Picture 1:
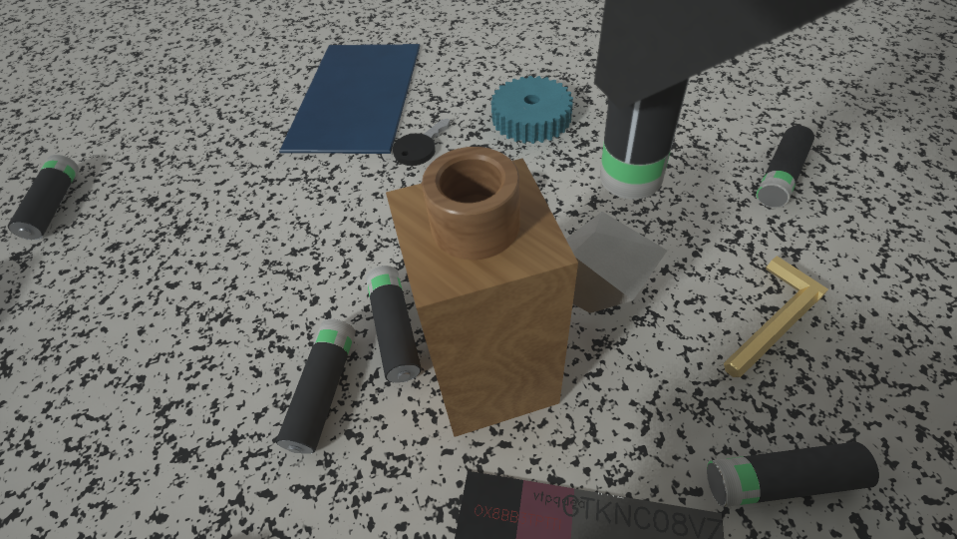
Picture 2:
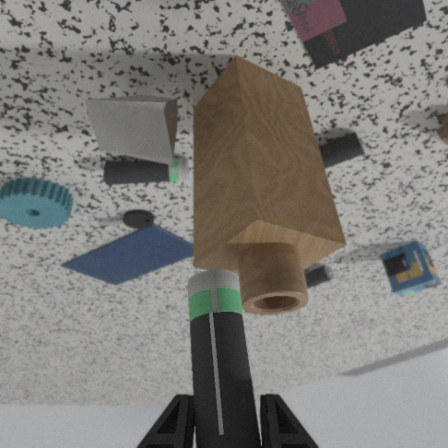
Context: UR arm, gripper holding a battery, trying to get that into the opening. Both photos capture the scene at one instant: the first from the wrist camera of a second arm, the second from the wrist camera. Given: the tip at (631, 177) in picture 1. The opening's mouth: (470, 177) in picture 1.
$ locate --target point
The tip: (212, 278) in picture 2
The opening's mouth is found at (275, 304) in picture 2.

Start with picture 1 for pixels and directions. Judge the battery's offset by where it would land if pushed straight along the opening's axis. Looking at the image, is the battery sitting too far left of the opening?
No

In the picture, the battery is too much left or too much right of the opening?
Too much right

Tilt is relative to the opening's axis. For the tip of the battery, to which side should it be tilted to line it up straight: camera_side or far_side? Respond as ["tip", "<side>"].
["tip", "camera_side"]

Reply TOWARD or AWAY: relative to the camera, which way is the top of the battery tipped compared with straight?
TOWARD
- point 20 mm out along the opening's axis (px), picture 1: (462, 108)
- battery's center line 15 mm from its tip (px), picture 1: (640, 126)
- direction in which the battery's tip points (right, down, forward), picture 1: [0.09, 0.57, 0.82]
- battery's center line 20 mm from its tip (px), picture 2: (220, 359)
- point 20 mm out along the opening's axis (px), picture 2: (284, 372)
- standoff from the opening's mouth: 2 mm
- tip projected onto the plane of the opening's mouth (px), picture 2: (212, 272)
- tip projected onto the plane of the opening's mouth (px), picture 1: (629, 183)

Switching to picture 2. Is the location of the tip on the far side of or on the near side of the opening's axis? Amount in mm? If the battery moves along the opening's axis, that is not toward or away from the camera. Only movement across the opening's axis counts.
33 mm to the near side

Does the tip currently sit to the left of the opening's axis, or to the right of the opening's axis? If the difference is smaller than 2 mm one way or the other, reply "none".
left
